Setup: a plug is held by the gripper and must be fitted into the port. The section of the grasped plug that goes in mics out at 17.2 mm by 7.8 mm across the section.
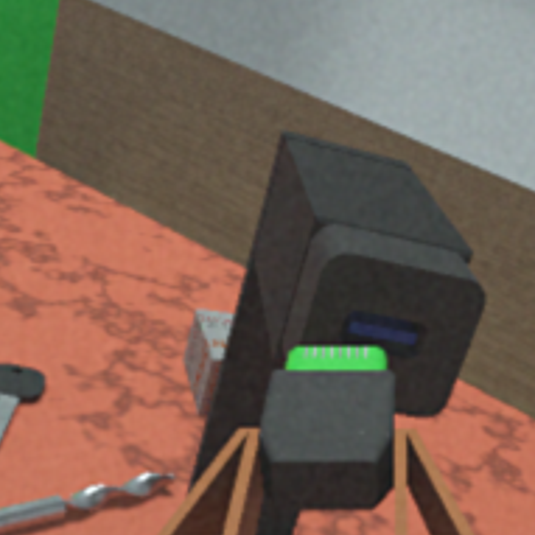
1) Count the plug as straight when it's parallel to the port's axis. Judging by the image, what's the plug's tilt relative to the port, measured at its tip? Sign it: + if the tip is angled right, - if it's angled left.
12°

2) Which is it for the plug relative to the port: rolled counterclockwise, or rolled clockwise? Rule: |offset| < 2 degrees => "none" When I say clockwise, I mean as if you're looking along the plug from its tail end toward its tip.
Counterclockwise

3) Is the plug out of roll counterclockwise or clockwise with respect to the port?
Counterclockwise

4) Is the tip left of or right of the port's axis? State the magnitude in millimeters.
Left, 10.1 mm

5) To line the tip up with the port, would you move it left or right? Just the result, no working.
Right

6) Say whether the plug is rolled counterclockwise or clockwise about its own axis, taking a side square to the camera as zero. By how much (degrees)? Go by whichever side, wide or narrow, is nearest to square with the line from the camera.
Counterclockwise, 7 degrees

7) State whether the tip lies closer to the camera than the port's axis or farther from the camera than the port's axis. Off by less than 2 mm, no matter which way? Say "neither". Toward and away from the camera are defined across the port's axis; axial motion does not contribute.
Closer
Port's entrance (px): x=383, y=335
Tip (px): x=337, y=365
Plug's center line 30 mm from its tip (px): x=326, y=468
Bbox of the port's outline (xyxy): [339, 310, 427, 358]
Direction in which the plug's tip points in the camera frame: [0.00, -0.49, 0.87]
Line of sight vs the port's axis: 29 degrees
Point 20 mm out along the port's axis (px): x=405, y=385
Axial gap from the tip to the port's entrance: 17.1 mm
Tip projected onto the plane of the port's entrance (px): x=324, y=323
